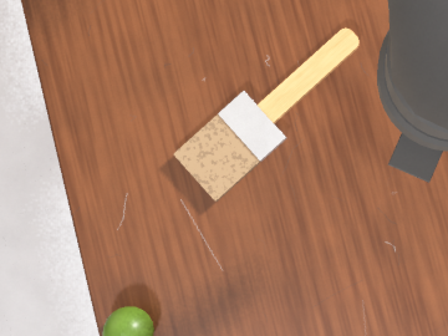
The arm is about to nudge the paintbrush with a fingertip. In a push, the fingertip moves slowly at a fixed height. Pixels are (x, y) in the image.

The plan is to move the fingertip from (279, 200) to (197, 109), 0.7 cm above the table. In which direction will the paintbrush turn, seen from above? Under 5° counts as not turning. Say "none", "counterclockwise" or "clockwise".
clockwise
